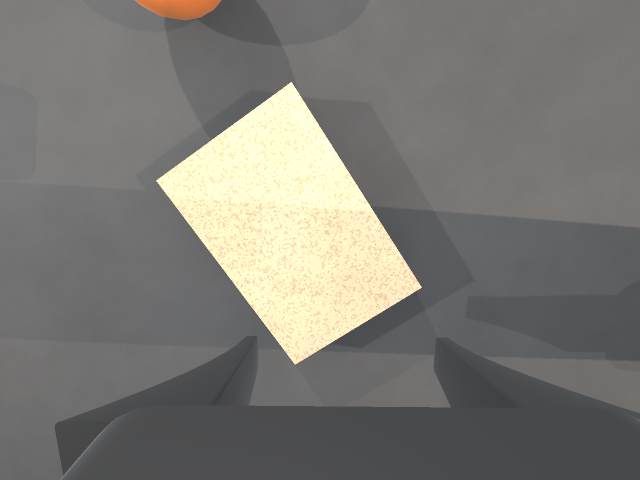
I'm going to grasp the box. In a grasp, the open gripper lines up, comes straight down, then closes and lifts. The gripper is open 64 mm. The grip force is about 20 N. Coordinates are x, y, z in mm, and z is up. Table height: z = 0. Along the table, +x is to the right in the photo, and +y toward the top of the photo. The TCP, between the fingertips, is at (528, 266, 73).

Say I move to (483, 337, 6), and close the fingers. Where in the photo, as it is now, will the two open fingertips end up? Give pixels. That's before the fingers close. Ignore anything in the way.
(192, 159) and (313, 160)

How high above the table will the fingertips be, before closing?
6 mm

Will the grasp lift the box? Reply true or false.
false

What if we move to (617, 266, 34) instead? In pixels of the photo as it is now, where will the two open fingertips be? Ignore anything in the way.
(457, 308) and (589, 309)

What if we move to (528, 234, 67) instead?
(264, 415) and (423, 416)

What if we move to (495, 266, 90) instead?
(140, 381) and (347, 383)

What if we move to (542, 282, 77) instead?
(293, 314) and (481, 315)

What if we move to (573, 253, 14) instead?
(361, 314) and (476, 315)

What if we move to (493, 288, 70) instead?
(158, 289) and (336, 291)
